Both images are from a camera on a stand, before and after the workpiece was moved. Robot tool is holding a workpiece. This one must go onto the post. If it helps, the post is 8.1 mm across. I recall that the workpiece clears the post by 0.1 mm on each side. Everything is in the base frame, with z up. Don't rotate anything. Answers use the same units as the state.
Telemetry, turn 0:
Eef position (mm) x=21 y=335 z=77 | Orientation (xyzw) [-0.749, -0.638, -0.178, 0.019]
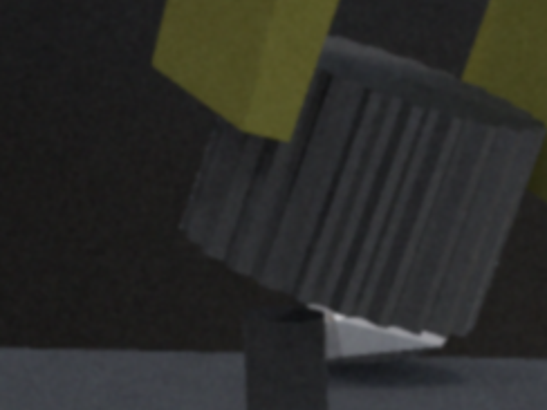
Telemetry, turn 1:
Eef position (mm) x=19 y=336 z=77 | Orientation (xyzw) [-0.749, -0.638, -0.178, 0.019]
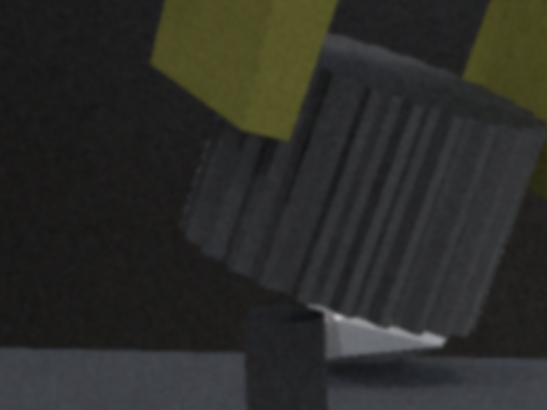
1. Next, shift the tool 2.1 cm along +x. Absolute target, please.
x=40 y=336 z=77
